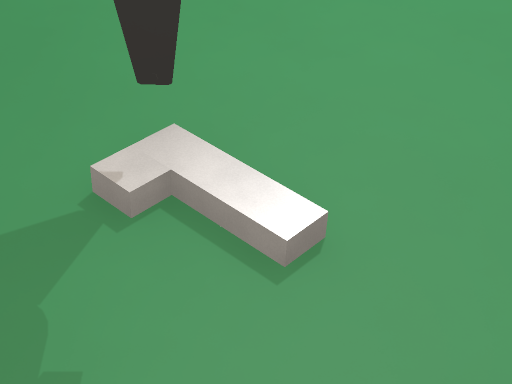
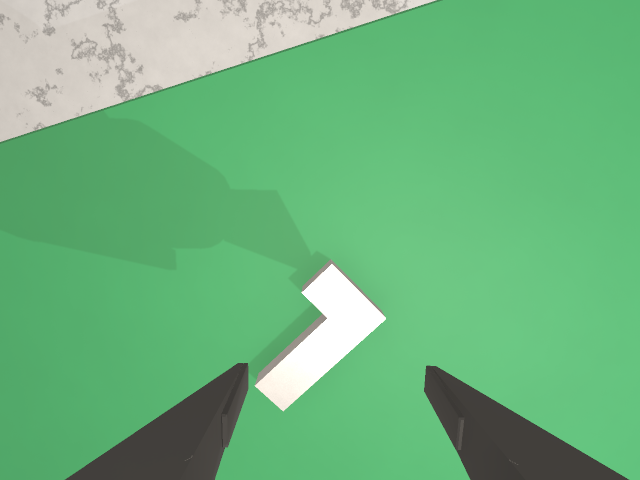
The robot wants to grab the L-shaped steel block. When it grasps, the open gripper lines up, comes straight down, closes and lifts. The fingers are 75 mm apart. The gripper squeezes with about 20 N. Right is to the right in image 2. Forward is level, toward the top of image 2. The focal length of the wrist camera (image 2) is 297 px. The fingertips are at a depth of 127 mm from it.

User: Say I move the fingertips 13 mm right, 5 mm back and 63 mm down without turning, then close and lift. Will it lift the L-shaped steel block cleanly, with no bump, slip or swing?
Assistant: No.

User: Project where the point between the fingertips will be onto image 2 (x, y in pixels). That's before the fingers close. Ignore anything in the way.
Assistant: (351, 322)
